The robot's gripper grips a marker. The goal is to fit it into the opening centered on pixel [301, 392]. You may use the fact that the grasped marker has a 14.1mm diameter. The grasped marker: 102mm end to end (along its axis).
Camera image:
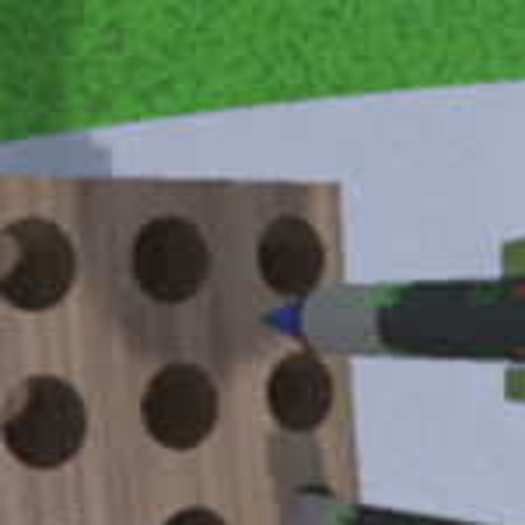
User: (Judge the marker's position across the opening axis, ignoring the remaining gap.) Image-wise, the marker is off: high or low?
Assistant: High

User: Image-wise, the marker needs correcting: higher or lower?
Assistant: Lower

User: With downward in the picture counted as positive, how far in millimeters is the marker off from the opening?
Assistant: -16.2 mm

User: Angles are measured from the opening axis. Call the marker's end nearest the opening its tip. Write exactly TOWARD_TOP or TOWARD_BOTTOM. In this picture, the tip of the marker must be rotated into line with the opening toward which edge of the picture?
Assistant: TOWARD_BOTTOM

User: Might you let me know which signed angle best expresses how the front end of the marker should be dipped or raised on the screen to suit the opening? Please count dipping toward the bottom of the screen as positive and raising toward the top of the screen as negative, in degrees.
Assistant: +1.9°

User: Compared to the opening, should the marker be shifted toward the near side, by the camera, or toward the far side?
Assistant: Toward the far side, 11.2 mm.

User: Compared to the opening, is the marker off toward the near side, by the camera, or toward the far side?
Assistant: Toward the near side, 11.2 mm.
